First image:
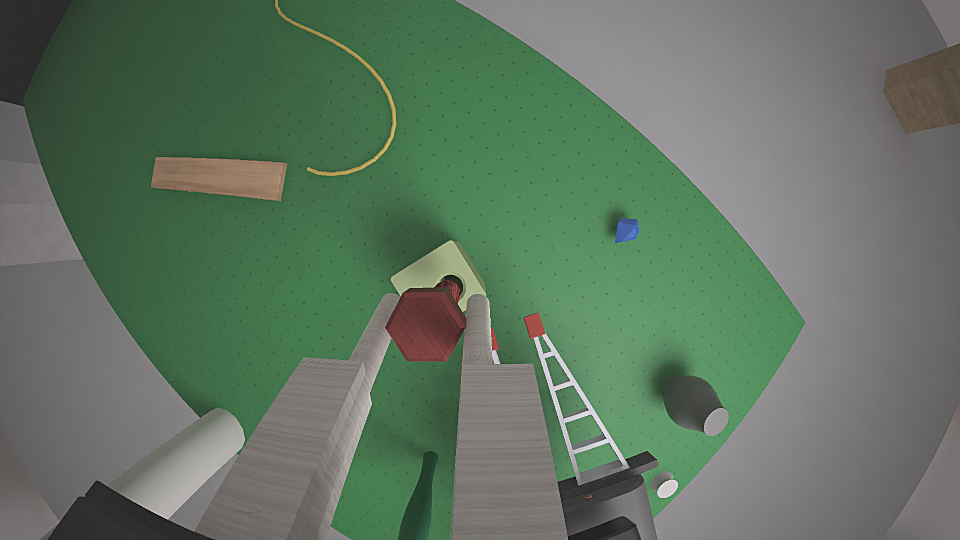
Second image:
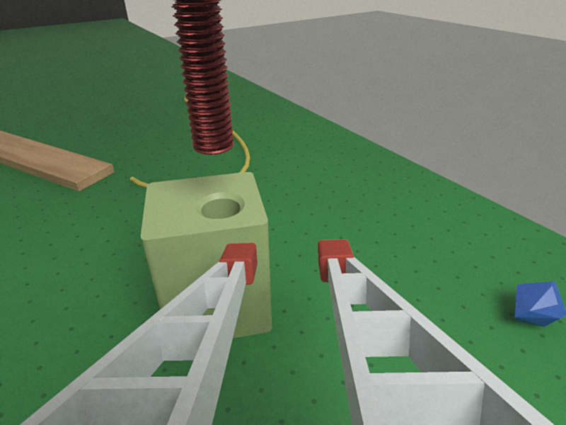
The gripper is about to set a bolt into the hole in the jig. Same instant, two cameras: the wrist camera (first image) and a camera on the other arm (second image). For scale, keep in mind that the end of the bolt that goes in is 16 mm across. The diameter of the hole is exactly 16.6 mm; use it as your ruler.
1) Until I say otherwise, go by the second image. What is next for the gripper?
It's lined up and straight, so slide it straight in.
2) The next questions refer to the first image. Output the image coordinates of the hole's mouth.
[450, 287]
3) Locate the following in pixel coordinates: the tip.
[447, 293]
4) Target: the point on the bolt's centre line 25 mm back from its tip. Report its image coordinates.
[442, 300]
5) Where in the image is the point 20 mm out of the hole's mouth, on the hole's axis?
[447, 291]
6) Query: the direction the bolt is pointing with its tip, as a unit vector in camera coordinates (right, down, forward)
[0.00, -0.07, 1.00]
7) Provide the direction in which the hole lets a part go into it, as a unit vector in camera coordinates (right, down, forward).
[0.00, -0.07, 1.00]
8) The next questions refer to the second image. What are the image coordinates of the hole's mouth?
[220, 204]
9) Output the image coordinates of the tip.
[213, 146]
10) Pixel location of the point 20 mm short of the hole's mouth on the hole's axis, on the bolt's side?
[215, 162]
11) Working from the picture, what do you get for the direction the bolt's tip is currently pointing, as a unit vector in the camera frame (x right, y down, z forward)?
[0.02, 0.82, 0.57]
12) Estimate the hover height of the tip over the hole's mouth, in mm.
26.8
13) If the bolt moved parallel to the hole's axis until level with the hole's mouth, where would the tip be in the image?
[220, 205]
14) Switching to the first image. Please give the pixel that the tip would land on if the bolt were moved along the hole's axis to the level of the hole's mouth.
[450, 287]
